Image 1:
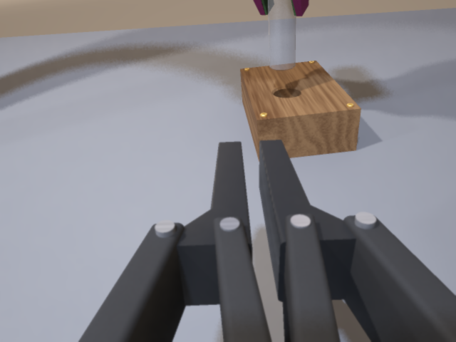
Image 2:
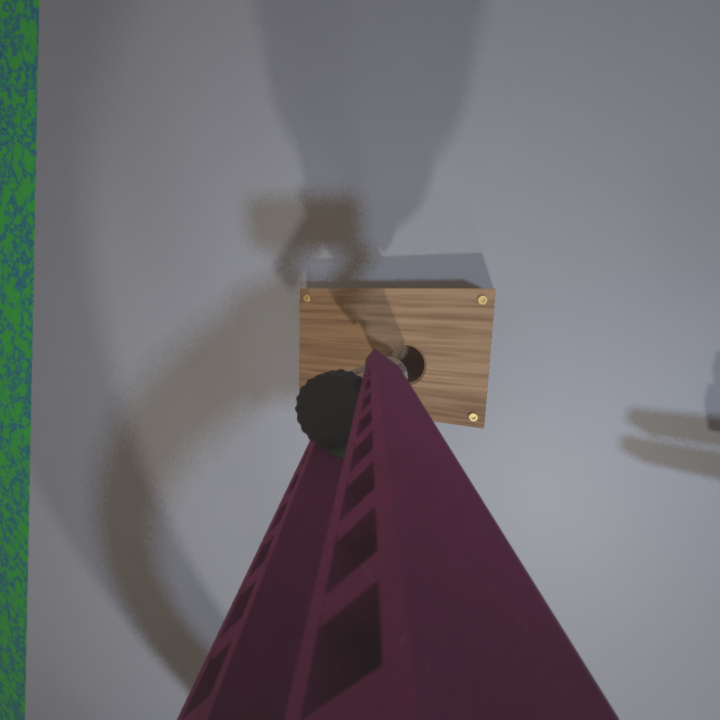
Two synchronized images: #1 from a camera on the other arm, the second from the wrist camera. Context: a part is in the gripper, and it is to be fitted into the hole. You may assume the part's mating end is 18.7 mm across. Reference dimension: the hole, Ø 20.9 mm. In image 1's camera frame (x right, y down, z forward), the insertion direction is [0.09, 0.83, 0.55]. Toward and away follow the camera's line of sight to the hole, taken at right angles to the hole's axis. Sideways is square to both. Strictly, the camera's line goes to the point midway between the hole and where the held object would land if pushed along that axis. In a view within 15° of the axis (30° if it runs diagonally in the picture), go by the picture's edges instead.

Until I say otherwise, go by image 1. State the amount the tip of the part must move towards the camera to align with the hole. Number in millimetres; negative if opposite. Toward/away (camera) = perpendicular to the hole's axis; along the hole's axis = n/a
+2
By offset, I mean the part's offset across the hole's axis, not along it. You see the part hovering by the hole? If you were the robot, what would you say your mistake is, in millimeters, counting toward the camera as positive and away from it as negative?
-2 mm
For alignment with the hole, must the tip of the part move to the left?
no
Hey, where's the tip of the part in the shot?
x=282, y=66
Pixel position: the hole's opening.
x=287, y=91
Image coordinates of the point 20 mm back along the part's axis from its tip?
x=282, y=38
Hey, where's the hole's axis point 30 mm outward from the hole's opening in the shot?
x=287, y=51
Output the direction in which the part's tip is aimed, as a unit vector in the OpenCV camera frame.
[0.09, 0.81, 0.57]
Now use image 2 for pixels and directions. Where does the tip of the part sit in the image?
x=389, y=375
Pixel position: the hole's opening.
x=404, y=364
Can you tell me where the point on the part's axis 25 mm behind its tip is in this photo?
x=374, y=384
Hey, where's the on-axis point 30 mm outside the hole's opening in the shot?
x=388, y=372
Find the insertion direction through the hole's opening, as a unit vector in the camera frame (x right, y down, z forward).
[0.37, -0.11, 0.92]
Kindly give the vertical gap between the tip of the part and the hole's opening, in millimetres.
19
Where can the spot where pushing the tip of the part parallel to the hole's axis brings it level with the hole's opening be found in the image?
x=399, y=369
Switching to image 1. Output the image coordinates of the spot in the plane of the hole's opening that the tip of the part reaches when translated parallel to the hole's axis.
x=282, y=91
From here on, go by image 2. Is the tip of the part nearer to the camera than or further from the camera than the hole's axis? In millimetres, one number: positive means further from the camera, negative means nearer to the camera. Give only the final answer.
+4
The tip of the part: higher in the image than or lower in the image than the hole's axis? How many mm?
1 mm lower
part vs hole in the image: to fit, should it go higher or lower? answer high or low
high
